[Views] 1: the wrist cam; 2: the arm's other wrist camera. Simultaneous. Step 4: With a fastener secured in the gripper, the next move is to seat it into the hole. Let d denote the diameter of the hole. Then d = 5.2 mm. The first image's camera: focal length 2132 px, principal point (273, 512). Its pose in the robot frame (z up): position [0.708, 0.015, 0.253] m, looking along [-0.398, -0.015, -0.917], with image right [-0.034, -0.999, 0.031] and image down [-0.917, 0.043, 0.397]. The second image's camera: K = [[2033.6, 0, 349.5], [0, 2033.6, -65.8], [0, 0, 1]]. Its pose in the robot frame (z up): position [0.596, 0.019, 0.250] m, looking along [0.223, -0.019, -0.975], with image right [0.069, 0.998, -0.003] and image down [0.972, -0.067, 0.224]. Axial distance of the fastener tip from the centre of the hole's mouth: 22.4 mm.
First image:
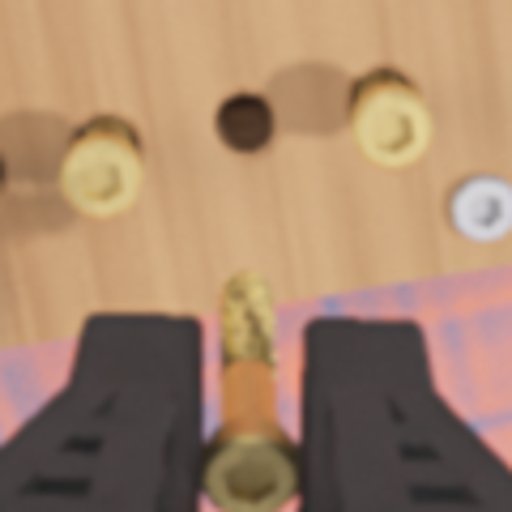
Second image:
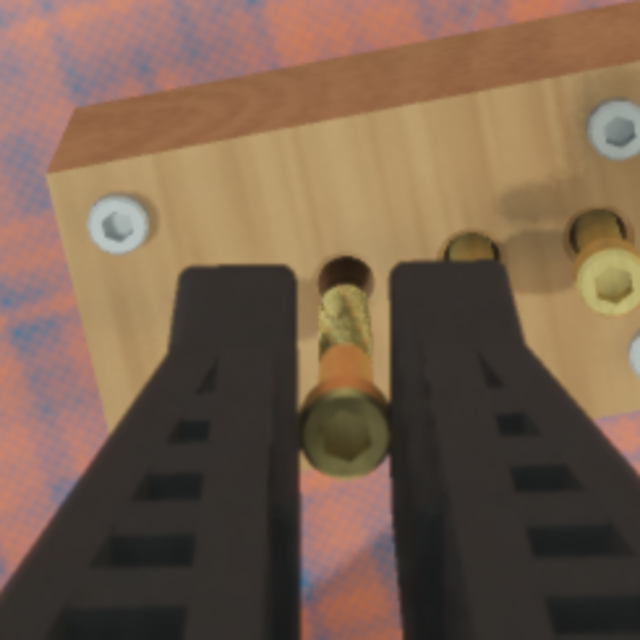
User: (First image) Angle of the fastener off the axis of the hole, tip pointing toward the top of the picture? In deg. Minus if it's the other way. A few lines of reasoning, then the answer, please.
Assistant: Tip at (246, 294)
20 mm back along its center line: (249, 420)
If it were straight, that would be at (252, 387)
The difference has a component of 33.2 px toward the bottom of the picture
At about 14.27 px/mm, that's 33.2 / 14.27 = 2.3 mm
Its tail end leans asin(2.3 / 20) = 7° that way, so its tip points toward the top of the picture
Final answer: 7
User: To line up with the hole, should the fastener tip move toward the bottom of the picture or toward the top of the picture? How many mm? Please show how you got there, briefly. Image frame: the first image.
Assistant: Tip at (246, 294), hole at (244, 125)
Gap along the axis ≈ 22.4 mm
Pushed straight in, it lands at (241, 213)
Its miss has a component of 88.2 px toward the bottom of the picture
Scale that way ≈ 11.82 px/mm
Offset = 88.2 / 11.82 = 7.5 mm
Final answer: Up, 7.5 mm
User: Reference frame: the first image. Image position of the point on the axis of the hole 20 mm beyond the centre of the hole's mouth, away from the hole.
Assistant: (249, 188)
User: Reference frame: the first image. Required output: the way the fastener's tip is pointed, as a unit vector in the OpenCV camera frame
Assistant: [-0.02, -0.50, 0.86]
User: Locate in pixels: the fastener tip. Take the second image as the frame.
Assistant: (345, 308)
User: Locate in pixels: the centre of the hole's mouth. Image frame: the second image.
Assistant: (346, 285)
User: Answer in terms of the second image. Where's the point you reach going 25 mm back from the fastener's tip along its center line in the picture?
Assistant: (345, 419)
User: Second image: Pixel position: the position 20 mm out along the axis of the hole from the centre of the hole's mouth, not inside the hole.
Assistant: (344, 383)
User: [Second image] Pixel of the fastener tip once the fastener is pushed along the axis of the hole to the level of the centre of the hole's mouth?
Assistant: (346, 207)
